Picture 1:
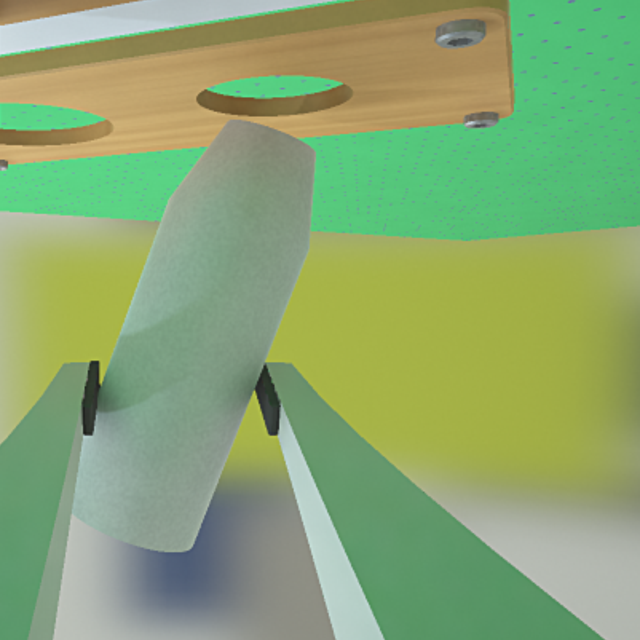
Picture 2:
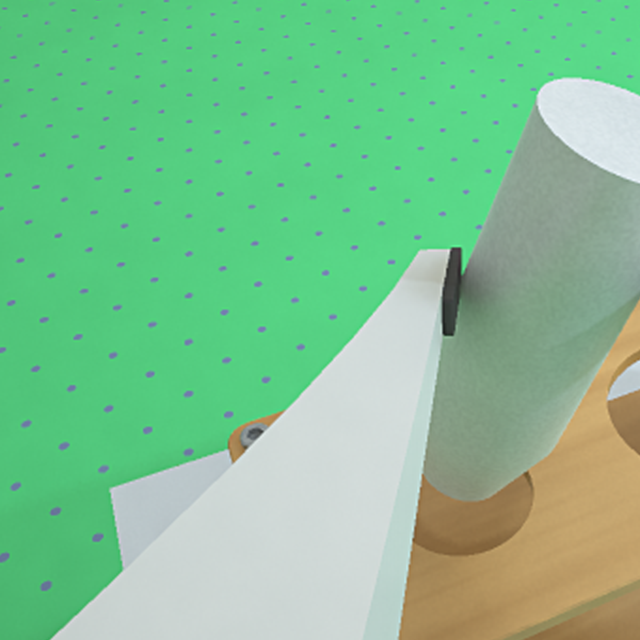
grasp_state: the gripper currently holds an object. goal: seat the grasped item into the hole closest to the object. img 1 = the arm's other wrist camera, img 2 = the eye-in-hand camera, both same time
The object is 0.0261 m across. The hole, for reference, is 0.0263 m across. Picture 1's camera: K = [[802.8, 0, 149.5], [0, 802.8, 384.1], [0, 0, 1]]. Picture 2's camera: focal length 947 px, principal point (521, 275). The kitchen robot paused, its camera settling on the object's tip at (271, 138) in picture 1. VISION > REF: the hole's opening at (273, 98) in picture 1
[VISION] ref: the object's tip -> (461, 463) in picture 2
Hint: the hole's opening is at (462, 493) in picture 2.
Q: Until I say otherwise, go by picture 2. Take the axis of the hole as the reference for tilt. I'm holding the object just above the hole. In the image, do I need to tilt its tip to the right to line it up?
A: Yes

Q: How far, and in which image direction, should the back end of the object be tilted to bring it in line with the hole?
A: 20° to the left

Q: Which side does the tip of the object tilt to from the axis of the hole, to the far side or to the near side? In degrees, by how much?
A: 1° to the near side

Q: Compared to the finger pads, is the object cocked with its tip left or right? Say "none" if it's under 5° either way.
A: left
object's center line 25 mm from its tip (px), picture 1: (219, 275)
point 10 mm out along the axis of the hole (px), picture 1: (272, 158)
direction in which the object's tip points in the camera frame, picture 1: [0.35, -0.93, -0.13]
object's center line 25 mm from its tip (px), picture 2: (508, 368)
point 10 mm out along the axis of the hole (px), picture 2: (459, 458)
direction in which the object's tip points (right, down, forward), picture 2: [-0.35, 0.74, 0.57]
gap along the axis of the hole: 6.3 mm
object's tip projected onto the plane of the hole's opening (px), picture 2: (462, 485)
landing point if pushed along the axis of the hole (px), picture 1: (271, 100)
